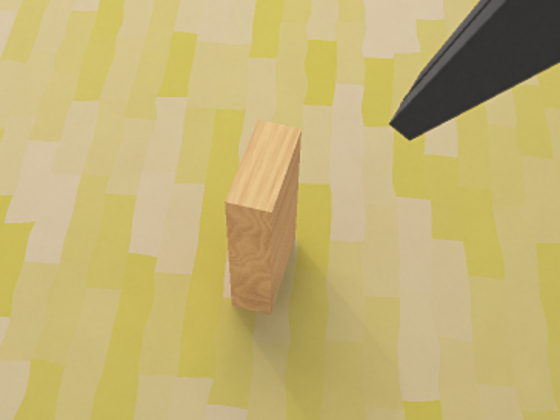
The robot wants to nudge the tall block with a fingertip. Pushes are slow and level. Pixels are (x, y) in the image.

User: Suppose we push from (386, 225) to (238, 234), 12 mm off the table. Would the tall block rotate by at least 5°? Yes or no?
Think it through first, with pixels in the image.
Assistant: In the image, it goes mostly left.
The center of mass is at (264, 222). Projected to the push's height, it's at (264, 253).
The push's line passes above the center of mass.
Pushing left, above the center of mass, turns it counterclockwise.
Answer: Yes
